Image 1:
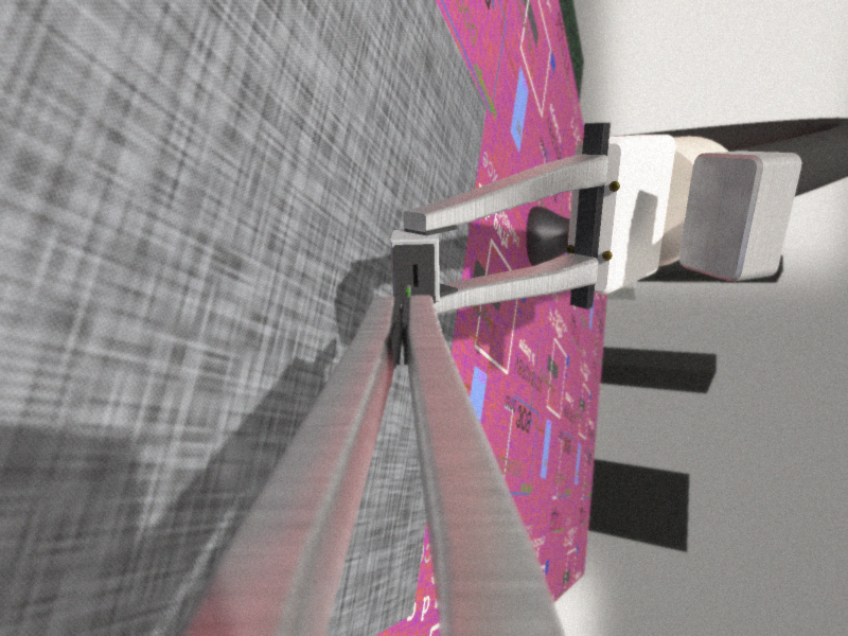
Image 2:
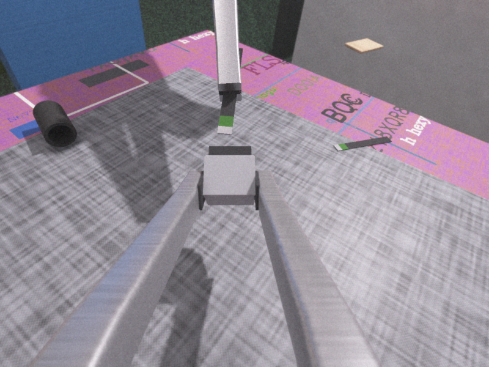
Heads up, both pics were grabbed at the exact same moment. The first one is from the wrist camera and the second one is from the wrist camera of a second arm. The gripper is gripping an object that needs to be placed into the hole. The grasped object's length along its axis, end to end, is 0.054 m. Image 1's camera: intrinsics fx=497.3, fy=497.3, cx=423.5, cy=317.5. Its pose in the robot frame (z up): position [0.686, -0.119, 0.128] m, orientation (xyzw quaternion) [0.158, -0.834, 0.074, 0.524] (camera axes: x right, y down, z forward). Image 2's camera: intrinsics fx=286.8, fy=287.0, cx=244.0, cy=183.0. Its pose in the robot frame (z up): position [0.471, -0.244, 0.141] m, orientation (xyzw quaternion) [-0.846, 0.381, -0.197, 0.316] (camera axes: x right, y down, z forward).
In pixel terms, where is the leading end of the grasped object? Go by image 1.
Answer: [409, 296]
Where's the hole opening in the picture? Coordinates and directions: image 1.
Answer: [415, 276]
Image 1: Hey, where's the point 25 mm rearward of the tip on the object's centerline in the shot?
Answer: [403, 316]
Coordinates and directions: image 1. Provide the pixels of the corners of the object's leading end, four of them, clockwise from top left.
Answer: [407, 285], [410, 285], [411, 307], [408, 307]
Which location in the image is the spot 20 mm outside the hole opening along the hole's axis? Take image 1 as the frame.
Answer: [413, 295]
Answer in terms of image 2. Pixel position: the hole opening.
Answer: [230, 152]
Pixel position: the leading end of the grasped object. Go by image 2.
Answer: [224, 133]
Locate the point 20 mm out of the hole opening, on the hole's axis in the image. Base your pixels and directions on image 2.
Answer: [231, 115]
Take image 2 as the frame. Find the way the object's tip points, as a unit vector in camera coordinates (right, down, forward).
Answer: [-0.10, 0.94, -0.34]
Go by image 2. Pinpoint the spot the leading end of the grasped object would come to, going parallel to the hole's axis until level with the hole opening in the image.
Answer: [223, 153]
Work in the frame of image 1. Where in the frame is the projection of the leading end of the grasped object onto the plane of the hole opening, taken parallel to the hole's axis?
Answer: [410, 286]
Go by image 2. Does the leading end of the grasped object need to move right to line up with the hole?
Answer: Yes
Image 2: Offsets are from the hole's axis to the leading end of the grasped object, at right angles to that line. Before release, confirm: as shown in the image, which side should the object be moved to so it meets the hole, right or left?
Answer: Right
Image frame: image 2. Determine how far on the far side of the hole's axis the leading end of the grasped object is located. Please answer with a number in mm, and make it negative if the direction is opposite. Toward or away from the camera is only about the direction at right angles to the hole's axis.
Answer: 2
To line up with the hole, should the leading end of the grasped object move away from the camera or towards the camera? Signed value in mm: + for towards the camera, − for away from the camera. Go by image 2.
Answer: 2
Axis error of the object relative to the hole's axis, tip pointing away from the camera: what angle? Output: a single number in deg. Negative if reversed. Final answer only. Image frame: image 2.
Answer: -1
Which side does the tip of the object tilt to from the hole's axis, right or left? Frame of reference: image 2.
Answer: Left
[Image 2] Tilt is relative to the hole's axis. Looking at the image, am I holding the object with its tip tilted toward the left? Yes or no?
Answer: Yes
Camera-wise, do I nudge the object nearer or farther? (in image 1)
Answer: nearer
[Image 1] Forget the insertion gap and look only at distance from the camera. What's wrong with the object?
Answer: Too far from the camera.
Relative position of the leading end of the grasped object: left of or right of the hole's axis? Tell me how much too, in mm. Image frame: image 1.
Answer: 1 mm left
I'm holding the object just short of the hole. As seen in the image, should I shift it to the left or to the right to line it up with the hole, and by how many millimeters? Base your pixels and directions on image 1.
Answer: To the right, 1 mm
